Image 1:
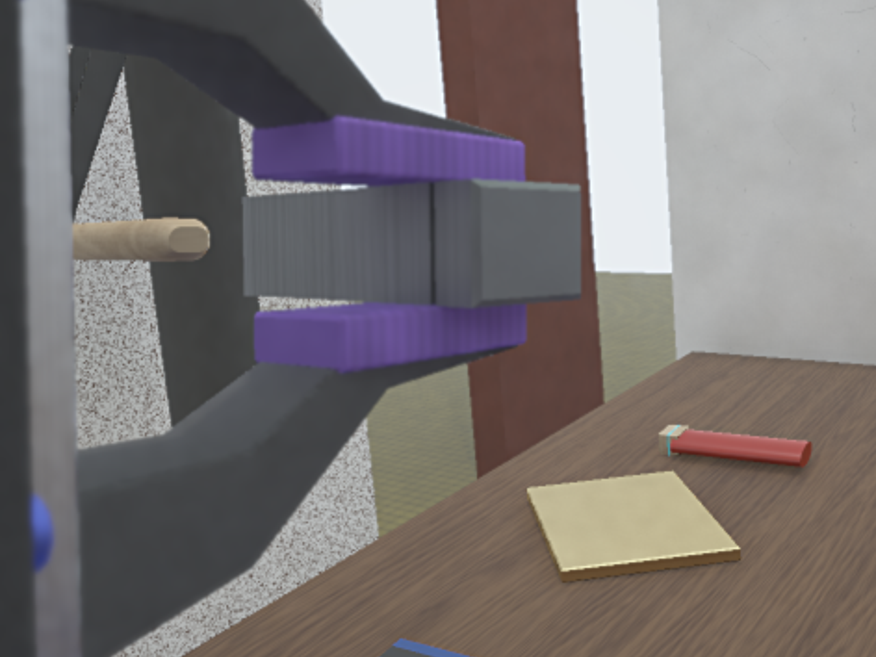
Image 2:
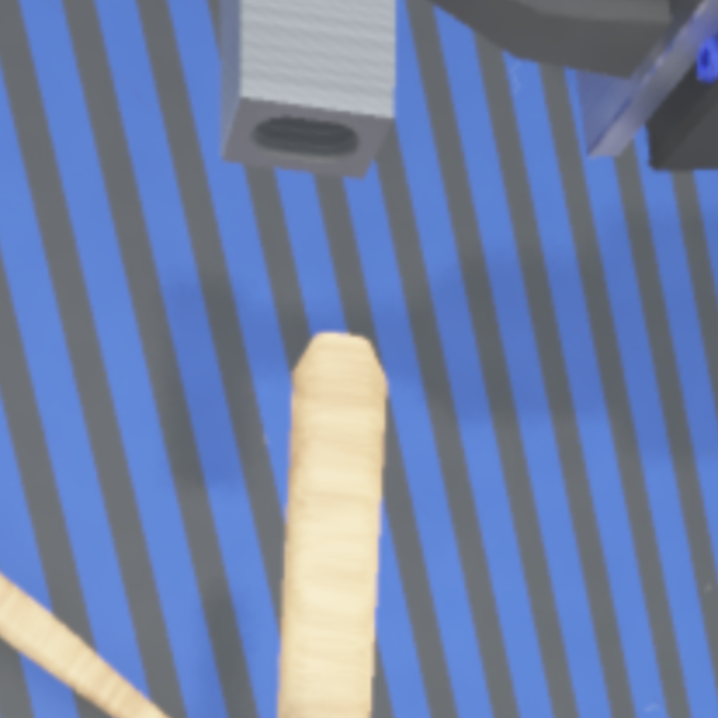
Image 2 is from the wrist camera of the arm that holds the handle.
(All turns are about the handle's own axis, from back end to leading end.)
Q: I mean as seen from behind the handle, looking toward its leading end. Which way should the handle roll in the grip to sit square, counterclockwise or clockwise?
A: counterclockwise
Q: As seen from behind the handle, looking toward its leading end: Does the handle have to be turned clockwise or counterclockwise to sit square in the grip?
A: counterclockwise
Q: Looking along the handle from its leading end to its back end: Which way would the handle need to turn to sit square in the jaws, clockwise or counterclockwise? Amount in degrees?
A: clockwise, 13°
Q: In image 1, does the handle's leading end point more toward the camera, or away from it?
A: toward
